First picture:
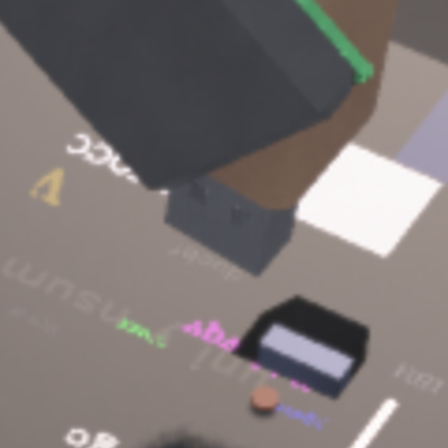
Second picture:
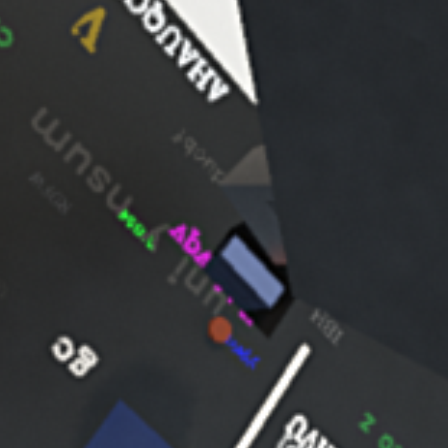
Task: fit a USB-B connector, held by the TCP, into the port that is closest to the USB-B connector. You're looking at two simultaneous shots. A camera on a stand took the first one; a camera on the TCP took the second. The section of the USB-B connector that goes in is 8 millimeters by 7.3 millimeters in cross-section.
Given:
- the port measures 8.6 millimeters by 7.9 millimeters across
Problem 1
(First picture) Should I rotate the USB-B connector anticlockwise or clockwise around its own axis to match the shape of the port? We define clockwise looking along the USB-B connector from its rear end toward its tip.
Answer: anticlockwise

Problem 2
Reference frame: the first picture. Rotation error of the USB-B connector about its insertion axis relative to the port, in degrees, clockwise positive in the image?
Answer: +4

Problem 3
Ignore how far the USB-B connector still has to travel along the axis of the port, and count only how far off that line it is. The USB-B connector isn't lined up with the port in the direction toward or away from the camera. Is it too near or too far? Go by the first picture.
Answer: Too far

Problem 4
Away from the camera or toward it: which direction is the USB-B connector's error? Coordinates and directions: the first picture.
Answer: Away from the camera.

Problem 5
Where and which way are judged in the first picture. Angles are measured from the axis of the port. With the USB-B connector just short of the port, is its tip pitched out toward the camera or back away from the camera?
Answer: Back away from the camera

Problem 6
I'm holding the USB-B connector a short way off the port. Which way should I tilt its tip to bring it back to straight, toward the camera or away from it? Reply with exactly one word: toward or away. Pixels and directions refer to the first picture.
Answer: toward

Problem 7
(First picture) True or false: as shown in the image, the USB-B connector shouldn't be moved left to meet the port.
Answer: True

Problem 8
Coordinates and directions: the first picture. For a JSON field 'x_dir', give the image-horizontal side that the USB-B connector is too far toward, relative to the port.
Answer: left

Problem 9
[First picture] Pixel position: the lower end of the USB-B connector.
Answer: (238, 219)

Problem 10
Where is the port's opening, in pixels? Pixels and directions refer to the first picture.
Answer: (308, 343)

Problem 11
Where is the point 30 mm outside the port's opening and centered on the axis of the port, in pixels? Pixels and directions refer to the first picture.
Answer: (356, 37)

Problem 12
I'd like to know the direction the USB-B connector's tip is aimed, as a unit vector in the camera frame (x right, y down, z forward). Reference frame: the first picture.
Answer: [-0.06, 0.53, 0.85]

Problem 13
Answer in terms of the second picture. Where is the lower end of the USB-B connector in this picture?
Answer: (274, 194)

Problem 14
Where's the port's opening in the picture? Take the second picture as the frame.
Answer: (259, 270)

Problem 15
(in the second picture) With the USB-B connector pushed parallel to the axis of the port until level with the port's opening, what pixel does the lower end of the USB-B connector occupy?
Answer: (208, 209)

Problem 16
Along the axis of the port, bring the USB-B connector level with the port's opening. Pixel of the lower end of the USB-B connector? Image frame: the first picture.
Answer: (226, 302)

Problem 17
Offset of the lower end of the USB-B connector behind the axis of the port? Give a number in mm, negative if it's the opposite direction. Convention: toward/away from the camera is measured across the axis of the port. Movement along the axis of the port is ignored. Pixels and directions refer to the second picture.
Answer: -3.7

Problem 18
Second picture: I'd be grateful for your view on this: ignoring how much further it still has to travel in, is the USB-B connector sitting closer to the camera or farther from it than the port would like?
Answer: closer
